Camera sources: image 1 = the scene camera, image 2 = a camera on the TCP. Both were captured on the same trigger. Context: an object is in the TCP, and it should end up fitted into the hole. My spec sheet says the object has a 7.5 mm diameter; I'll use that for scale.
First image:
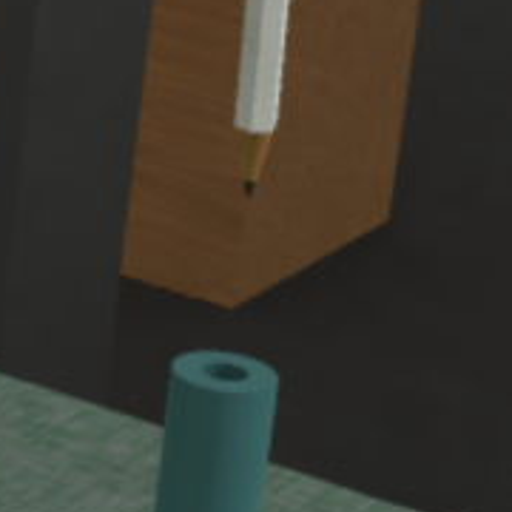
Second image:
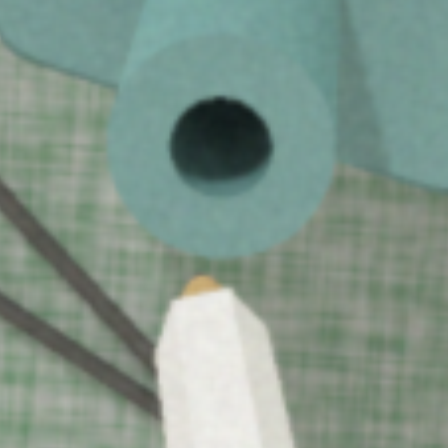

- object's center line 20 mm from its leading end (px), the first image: (258, 90)
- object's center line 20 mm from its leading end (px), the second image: (217, 374)
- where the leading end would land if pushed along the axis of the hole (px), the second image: (221, 147)
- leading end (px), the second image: (200, 276)
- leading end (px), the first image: (248, 196)
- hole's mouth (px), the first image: (225, 371)
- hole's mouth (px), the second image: (221, 147)
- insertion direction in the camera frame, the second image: [0.00, -0.39, 0.92]
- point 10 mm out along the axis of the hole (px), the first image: (232, 319)
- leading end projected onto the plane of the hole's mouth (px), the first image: (225, 371)
